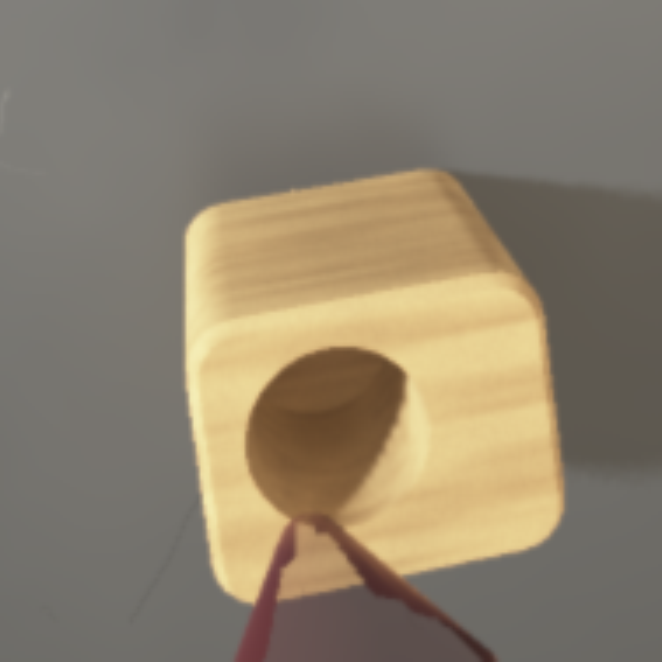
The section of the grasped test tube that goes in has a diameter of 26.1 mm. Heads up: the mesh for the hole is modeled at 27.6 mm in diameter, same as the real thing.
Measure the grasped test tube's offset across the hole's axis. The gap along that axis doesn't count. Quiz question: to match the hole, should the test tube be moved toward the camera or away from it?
Away from it

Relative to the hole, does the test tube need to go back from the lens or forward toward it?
Back from the lens, 22.9 mm.

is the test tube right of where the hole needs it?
no

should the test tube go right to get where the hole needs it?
yes

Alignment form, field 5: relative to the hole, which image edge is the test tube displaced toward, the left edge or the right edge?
Left edge

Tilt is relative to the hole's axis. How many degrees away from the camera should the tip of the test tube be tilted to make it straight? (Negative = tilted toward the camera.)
-3°

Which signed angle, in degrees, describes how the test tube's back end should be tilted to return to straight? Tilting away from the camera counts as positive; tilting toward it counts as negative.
+3°

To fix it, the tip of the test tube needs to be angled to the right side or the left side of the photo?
It needs to be angled to the right side.
